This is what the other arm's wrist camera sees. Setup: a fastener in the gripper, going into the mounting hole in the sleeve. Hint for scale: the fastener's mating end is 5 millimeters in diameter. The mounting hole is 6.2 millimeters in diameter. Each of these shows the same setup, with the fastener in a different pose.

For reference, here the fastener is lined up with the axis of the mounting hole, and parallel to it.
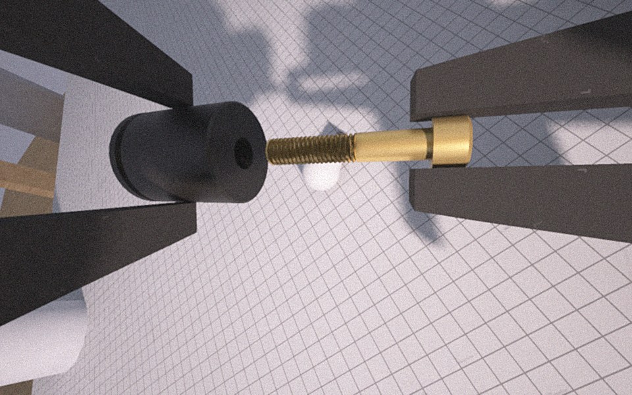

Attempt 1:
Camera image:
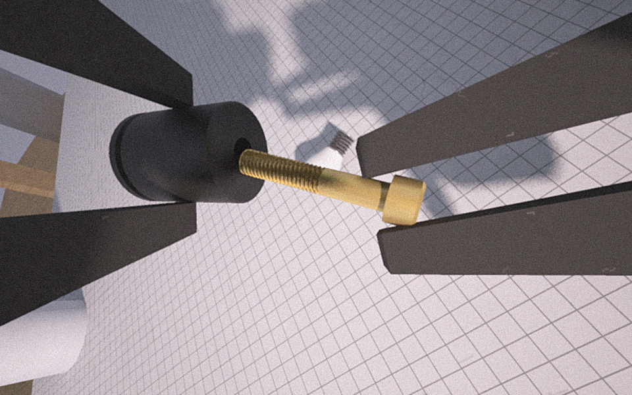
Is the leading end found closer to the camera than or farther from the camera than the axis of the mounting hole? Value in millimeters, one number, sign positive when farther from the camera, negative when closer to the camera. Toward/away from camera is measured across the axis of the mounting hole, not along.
-0.6

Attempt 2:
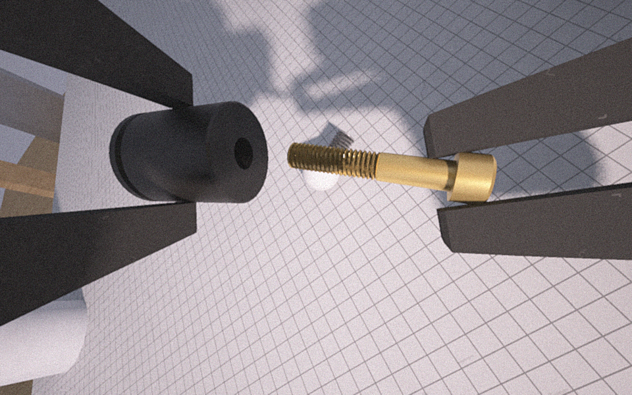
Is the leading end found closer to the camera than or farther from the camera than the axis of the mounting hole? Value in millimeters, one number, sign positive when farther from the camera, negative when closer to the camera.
1.6

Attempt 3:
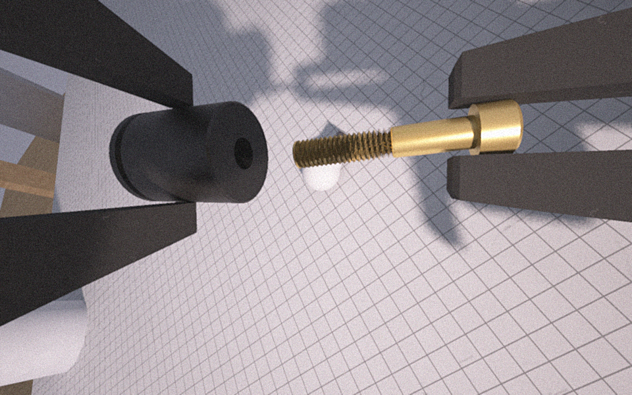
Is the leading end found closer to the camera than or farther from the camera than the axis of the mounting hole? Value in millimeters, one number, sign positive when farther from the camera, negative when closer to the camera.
-1.0

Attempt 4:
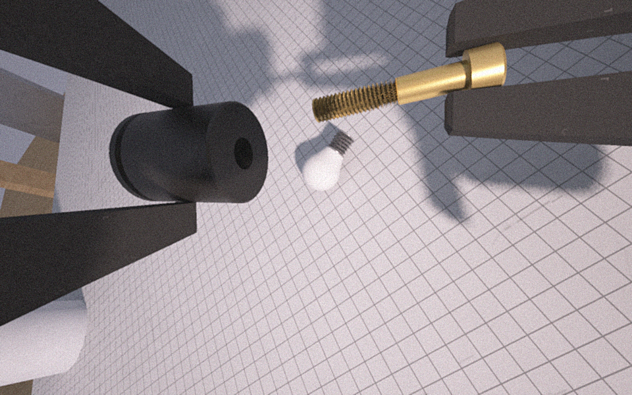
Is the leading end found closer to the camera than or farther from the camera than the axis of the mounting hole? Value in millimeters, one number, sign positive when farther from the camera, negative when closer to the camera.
9.7

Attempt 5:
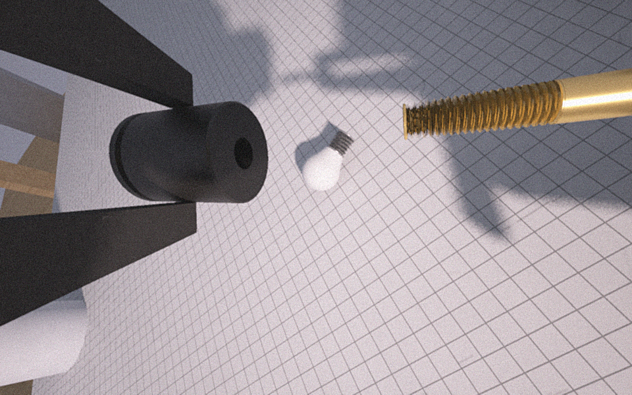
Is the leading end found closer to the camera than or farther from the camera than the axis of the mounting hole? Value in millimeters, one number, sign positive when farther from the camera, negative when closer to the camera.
-5.2

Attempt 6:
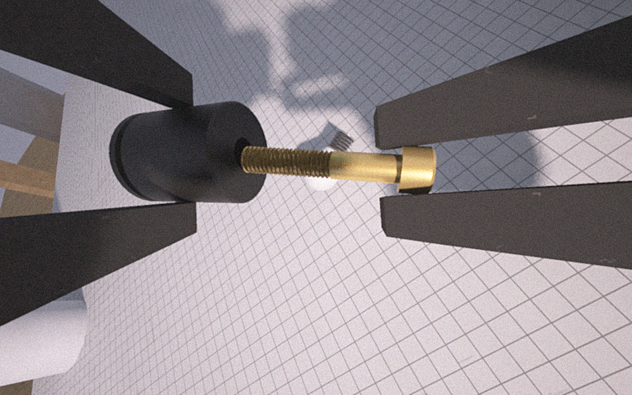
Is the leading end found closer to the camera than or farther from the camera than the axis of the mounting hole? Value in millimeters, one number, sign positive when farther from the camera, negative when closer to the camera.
-1.8

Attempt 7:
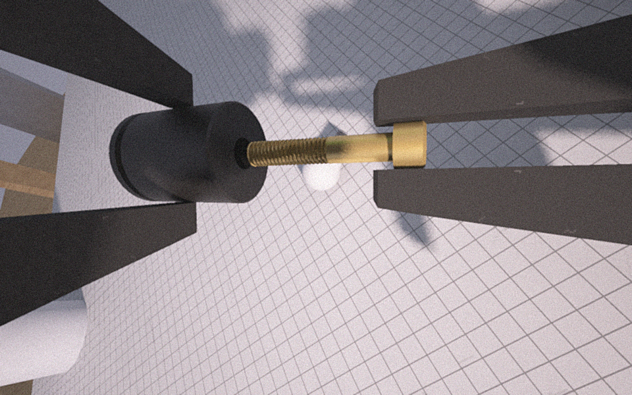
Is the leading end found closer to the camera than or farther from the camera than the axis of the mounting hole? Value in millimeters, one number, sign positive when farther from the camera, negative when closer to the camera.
2.4
